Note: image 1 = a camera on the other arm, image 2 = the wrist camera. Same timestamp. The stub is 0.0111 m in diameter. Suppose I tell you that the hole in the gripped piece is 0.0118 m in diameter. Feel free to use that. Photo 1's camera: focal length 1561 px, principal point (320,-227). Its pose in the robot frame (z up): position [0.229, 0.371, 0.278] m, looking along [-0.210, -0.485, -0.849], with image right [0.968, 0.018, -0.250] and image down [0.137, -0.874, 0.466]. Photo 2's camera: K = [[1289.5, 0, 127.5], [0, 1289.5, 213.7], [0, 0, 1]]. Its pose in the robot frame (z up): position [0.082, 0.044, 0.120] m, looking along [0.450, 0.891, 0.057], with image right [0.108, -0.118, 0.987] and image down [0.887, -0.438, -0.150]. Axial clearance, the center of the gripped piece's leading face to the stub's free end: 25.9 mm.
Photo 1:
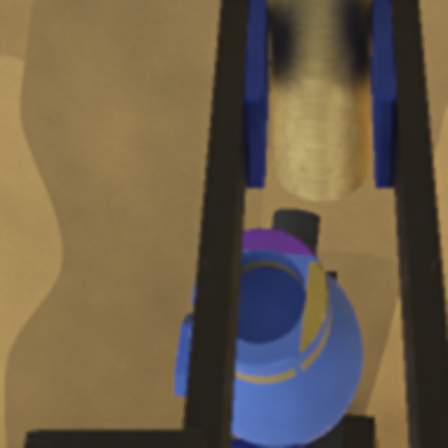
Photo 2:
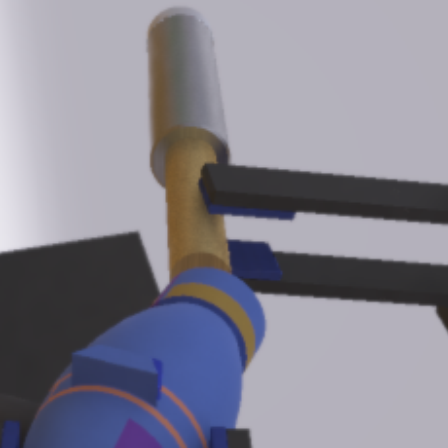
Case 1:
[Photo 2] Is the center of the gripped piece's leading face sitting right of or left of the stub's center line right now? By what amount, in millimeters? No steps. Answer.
Right, 1.6 mm
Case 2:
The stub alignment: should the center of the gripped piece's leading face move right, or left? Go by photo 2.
Left
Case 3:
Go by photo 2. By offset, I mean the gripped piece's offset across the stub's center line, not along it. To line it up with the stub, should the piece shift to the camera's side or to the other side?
the other side
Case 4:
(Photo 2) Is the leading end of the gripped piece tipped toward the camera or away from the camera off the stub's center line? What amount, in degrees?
Away, 4°
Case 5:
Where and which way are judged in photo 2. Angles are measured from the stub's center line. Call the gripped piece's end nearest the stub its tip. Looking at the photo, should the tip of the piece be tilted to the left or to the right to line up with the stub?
To the left.
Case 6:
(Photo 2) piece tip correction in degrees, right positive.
-22
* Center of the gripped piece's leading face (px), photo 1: (260,295)
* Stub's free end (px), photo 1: (322,163)
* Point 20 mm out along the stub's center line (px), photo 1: (324,269)
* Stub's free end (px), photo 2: (200,279)
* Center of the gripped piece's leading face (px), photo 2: (213,316)
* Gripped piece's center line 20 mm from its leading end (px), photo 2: (168,380)
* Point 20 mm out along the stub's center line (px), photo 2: (205,340)
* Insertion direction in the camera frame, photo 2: [0.01, -0.45, 0.89]
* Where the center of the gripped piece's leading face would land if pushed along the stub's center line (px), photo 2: (205,238)
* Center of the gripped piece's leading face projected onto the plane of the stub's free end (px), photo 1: (252,160)
